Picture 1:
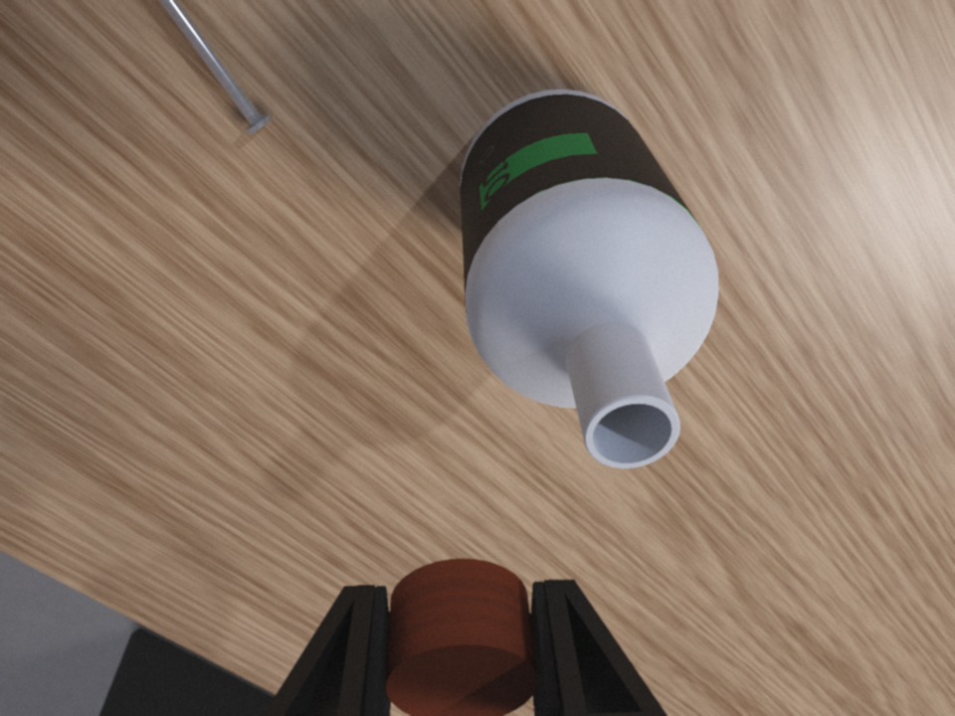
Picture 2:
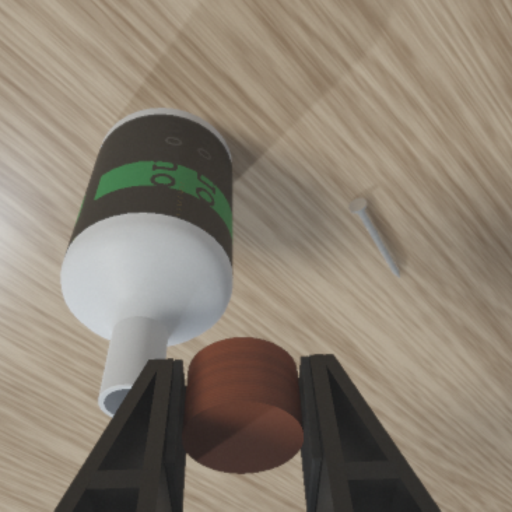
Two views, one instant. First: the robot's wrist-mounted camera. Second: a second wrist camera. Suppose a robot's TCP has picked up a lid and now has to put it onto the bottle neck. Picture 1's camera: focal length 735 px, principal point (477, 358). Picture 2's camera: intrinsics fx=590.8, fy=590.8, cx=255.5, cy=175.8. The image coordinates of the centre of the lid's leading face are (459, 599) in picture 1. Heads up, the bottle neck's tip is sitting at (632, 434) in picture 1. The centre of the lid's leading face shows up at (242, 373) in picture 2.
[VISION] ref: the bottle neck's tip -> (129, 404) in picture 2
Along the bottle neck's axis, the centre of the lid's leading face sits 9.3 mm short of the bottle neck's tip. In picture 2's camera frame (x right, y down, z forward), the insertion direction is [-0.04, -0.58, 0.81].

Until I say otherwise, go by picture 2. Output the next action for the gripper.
Tilt the lid's rear end 2 degrees away from the camera, pivoting on its leading end. Move the lid 21.1 mm left and 24.8 mm away from the camera. Then guide it straight on.
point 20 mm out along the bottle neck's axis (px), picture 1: (668, 550)
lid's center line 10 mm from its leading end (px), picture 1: (461, 666)
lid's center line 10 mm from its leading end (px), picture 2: (242, 424)
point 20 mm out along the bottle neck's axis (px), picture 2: (114, 502)
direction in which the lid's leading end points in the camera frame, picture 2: [-0.02, -0.55, 0.84]
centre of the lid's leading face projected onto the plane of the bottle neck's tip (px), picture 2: (241, 331)
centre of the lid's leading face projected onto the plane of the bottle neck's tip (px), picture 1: (458, 548)

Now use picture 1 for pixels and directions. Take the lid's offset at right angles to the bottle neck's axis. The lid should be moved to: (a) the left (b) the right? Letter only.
b

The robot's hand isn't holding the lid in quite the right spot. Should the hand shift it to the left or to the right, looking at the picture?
It should shift it to the right.
